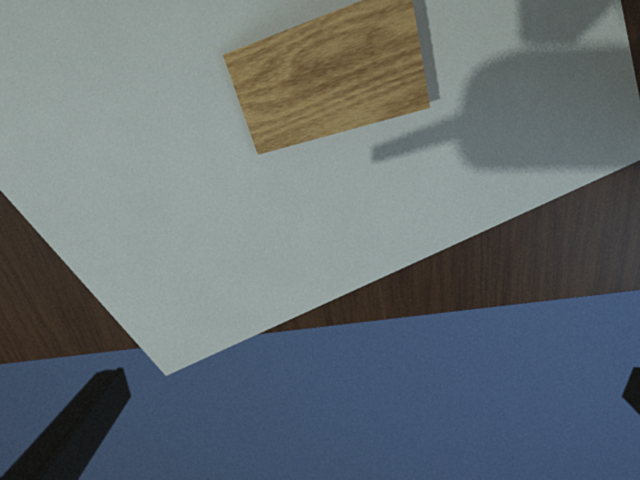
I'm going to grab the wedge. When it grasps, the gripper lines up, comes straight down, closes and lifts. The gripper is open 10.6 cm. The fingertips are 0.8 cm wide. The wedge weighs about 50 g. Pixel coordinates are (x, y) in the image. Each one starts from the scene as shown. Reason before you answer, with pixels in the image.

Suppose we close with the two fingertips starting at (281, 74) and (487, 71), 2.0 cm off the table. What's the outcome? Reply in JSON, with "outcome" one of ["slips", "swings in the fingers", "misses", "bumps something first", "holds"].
Way in: clear.
The fingers overlap it by 0.5 cm from their tips.
They meet a corner or a slope.
That's too steep for friction to hold.
Answer: {"outcome": "slips"}

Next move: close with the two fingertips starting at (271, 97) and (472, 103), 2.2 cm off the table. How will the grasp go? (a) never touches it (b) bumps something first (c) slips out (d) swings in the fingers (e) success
Way in: clear.
The fingers overlap it by 0.4 cm from their tips.
They meet a corner or a slope.
That's too steep for friction to hold.
Answer: c
